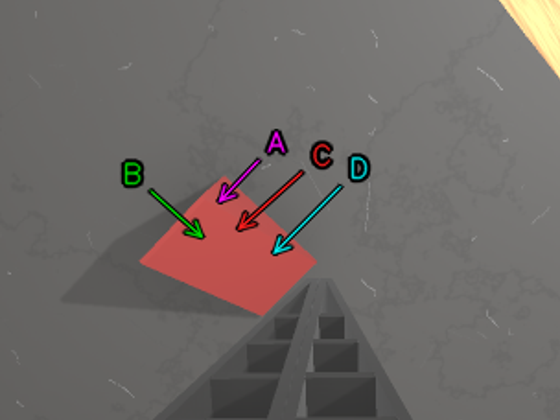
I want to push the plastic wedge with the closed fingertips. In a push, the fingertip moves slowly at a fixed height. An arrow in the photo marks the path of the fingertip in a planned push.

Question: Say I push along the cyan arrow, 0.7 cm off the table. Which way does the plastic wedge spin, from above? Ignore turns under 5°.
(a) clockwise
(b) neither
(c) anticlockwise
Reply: a
